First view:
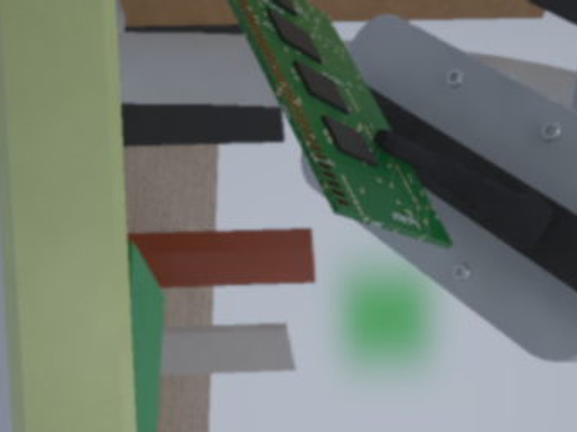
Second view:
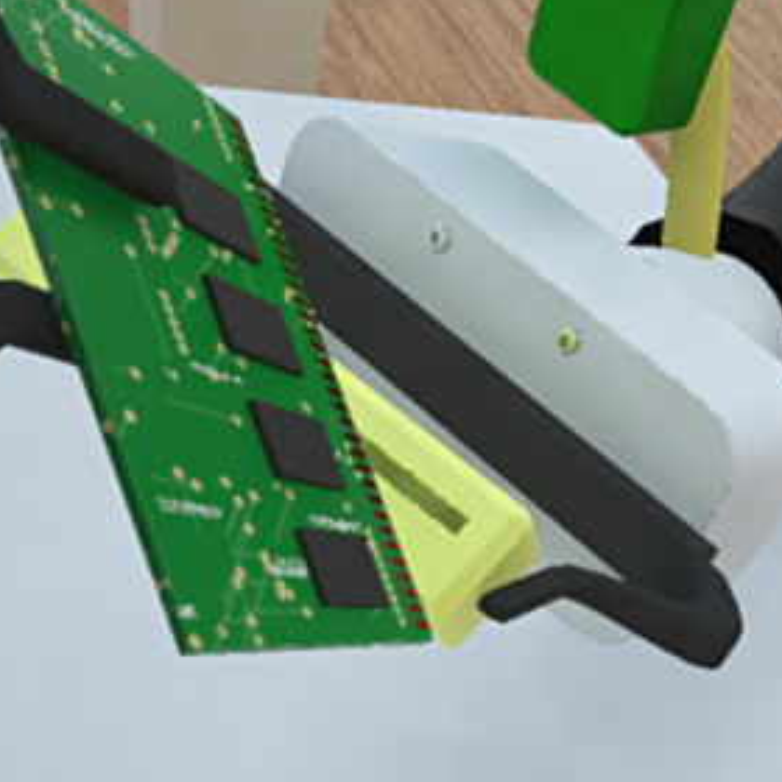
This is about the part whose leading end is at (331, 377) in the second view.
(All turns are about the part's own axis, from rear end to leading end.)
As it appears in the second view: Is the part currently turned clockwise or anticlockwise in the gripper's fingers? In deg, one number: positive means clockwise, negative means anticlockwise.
-23.4

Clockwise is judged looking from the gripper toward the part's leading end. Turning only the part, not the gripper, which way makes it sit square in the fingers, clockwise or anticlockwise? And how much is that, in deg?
Clockwise, 23.4°

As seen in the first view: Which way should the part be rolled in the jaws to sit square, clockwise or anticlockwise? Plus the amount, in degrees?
Anticlockwise, 23.4°
